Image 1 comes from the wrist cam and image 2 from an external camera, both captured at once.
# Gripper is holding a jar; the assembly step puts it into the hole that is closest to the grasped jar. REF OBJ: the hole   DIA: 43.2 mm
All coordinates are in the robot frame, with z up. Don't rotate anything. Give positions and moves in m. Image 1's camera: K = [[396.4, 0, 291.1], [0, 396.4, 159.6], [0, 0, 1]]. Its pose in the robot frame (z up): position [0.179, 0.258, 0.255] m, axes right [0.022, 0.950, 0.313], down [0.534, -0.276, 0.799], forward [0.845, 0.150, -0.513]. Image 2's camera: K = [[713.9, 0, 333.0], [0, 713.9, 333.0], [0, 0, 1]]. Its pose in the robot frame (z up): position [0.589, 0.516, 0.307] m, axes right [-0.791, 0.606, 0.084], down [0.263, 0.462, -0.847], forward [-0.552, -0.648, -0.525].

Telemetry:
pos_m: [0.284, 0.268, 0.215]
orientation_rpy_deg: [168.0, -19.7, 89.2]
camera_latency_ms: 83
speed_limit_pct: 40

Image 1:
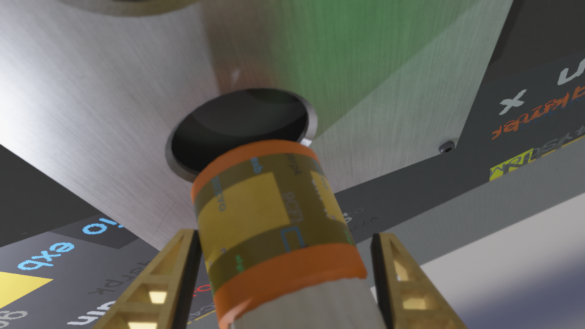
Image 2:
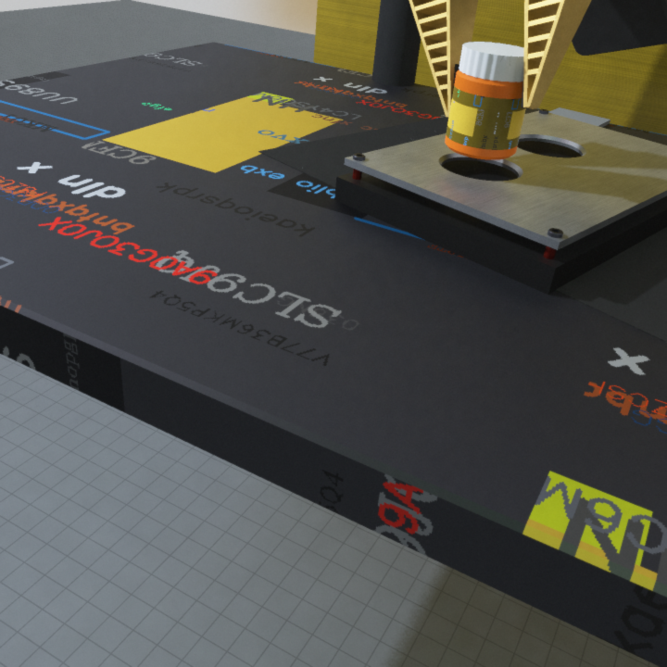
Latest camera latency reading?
83 ms
